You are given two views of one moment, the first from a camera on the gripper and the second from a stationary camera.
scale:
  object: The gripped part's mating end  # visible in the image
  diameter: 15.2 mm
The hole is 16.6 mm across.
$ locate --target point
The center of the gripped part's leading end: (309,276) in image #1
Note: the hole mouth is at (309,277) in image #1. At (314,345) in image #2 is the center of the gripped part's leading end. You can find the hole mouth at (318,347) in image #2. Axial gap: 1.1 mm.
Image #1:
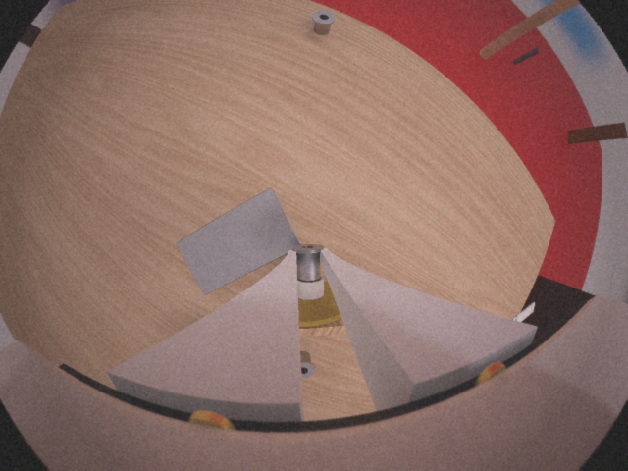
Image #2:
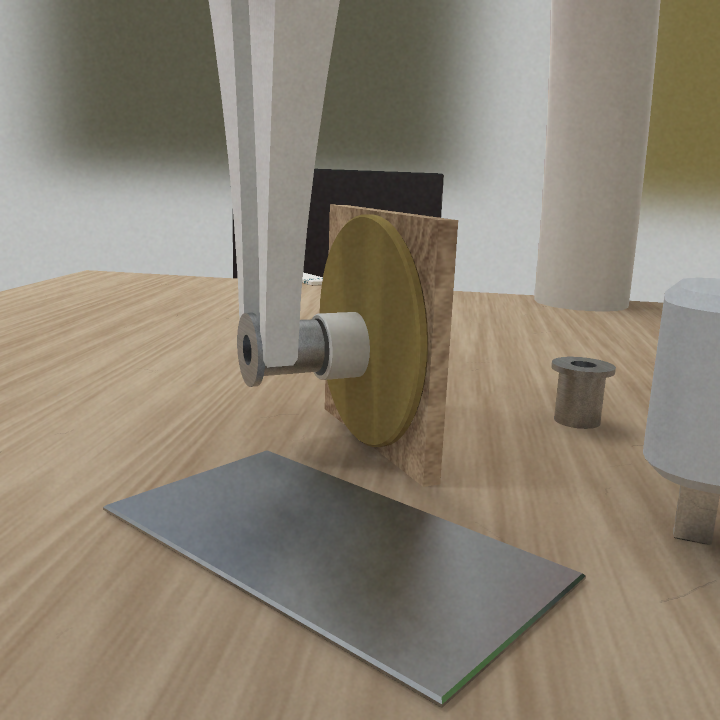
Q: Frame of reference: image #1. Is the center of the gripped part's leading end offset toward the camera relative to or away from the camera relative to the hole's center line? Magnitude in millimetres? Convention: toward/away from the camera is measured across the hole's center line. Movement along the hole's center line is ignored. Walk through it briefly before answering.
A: Image #1: leading end at (309,276), hole at (309,277)
Image #2: leading end at (314,345), hole at (318,347)
Let g be the gap along the axis, d the offset away from image #1's camera, and s the offset to the right in image #1
s ≈ 0.0 mm
In image #1 it looks 0.9 mm out along the axis: 0.95 g + 0.33 d = 0.9
In image #2 it looks -0.5 mm across the axis (down is positive): 0.96 d - 0.29 s = -0.5
Solving: g = 1.1 mm, d = -0.5 mm
So: Toward, 0.5 mm
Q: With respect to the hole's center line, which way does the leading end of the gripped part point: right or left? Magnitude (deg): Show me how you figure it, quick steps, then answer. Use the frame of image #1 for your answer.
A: Leading end at (309,276)
20 mm back along its center line: (307,247)
If it were straight, that would be at (307,247)
The difference has a component of 0.0 px left
At about 1.55 px/mm, that's 0.0 / 1.55 = 0.0 mm
Its tail end leans asin(0.0 / 20) = 0° that way
So: 0°
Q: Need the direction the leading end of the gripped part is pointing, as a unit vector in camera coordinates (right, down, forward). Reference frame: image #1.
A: [0.03, 0.99, 0.14]
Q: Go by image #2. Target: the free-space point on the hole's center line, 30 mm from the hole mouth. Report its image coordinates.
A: (215,354)
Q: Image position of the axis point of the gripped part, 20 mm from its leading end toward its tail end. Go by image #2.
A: (247,350)
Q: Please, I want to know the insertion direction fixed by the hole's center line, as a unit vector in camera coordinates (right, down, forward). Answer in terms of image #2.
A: [0.91, -0.07, 0.41]
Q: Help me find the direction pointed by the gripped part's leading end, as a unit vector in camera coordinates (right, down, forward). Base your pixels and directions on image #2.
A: [0.91, -0.07, 0.41]
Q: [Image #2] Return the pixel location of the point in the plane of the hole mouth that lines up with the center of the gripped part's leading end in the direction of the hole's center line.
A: (318,345)
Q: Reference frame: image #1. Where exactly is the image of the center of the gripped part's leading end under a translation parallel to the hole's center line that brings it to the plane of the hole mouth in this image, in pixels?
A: (309,278)
